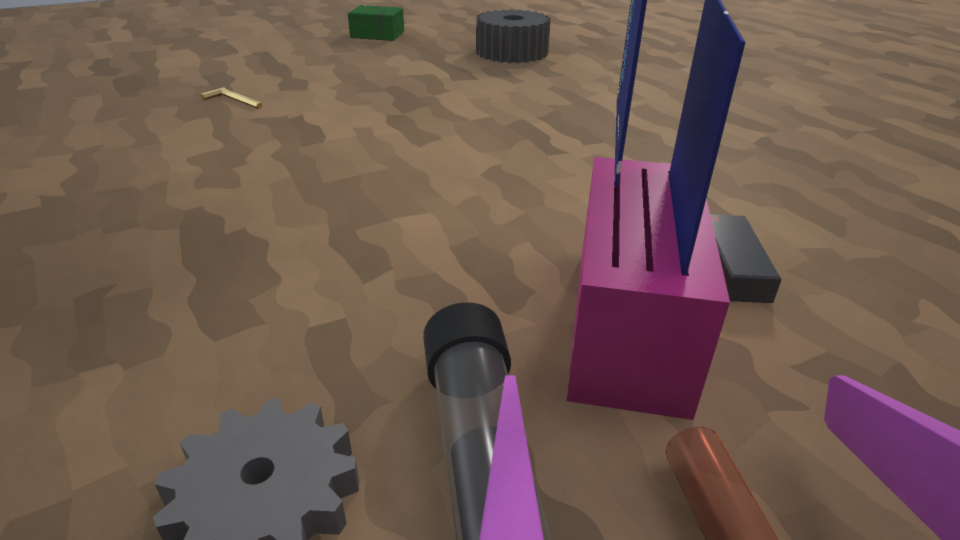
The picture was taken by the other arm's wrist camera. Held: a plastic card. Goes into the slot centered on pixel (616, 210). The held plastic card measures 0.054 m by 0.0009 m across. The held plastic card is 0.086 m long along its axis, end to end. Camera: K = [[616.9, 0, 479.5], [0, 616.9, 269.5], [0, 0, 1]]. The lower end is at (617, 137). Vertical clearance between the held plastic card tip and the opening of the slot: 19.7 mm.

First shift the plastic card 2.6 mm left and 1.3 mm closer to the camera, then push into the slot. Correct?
Not yet. That move goes the wrong way. Shift the plastic card 2.6 mm right and 1.3 mm closer to the camera. Then push it straight in.

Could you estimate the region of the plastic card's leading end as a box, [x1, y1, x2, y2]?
[614, 102, 619, 183]

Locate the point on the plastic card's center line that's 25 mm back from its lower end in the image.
(632, 34)

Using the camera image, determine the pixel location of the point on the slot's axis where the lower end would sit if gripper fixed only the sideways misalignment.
(627, 140)

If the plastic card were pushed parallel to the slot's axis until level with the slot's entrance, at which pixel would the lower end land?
(607, 206)
